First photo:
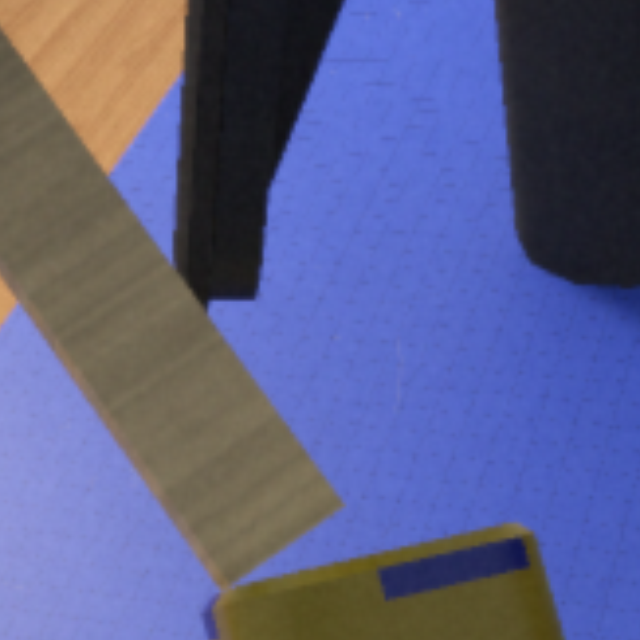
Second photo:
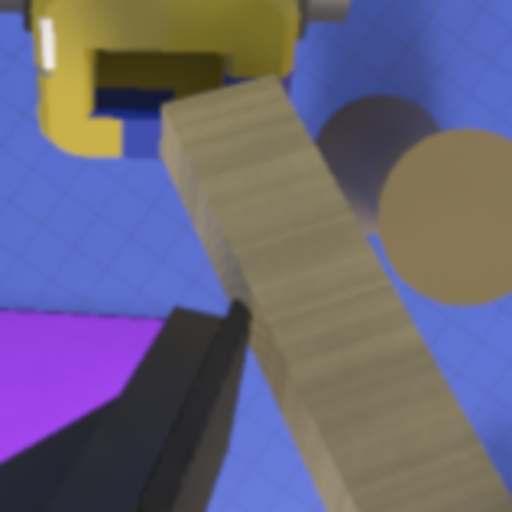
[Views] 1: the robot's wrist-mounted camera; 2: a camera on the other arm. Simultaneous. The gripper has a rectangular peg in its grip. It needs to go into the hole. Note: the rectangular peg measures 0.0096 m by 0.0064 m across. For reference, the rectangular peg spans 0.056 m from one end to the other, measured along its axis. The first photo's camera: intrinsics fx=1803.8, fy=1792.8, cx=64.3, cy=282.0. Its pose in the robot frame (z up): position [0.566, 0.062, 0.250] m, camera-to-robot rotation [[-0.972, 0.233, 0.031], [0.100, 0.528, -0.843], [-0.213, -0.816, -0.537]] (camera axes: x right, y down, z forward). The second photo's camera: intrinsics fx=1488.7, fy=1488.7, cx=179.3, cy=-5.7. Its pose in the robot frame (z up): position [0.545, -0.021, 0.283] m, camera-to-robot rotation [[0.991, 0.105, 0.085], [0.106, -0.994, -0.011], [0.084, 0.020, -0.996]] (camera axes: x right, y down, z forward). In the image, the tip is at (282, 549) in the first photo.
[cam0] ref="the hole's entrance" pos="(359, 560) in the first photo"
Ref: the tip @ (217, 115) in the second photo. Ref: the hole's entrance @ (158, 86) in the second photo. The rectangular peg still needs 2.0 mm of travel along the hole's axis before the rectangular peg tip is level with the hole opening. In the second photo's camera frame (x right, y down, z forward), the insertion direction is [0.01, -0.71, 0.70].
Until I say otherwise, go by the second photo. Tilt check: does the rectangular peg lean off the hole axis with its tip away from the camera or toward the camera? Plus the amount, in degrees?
toward, 1°
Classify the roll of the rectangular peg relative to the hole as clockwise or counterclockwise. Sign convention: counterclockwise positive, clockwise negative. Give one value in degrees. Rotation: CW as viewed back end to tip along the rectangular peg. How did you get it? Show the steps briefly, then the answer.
Across its tip, its midline runs from (161, 130) to (272, 100)
Matched to the hole, that would run from (161, 130) to (272, 100)
So it's rolled about 0°
Answer: 0
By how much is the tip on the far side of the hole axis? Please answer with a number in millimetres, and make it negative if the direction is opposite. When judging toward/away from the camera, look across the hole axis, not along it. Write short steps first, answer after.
The second photo: tip at (217, 115), hole at (158, 86)
The first photo: tip at (282, 549), hole at (359, 560)
Let g be the gap along the axis, d the offset away from the second photo's camera, and s the offset to the right in the second photo
s ≈ 4.8 mm
In the second photo it looks 2.2 mm out along the axis: 0.75 g + 0.66 d - 0.02 s = 2.2
In the first photo it looks 2.0 mm out along the axis: 1.0 g - 0.02 d = 2.0
Solving: g = 2.0 mm, d = 1.2 mm
Answer: 1.2
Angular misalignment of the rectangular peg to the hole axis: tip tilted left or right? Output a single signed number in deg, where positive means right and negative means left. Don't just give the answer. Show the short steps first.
Tip at (217, 115)
30 mm back along its center line: (382, 438)
If it were straight, that would be at (219, 461)
The difference has a component of 165.4 px right
At about 14.94 px/mm, that's 165.4 / 14.94 = 11.1 mm
Its back end leans asin(11.1 / 30) = 22° that way, so its tip points left
Answer: -22
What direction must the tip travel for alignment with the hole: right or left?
left
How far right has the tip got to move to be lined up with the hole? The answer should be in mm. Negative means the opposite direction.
-4.8
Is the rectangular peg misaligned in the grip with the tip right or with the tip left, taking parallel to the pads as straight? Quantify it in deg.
left, 35°
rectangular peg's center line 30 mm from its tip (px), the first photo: (38, 206)
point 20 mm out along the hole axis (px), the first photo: (287, 284)
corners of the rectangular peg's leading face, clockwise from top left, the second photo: (162, 105), (275, 74), (269, 125), (160, 155)
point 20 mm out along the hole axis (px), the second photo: (151, 297)
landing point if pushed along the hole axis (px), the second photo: (217, 97)
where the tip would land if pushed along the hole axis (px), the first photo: (289, 577)
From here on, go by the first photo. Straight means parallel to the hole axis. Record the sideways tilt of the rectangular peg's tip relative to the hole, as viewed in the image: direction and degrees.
Right, 21°
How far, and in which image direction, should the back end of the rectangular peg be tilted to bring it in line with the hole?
21° to the right
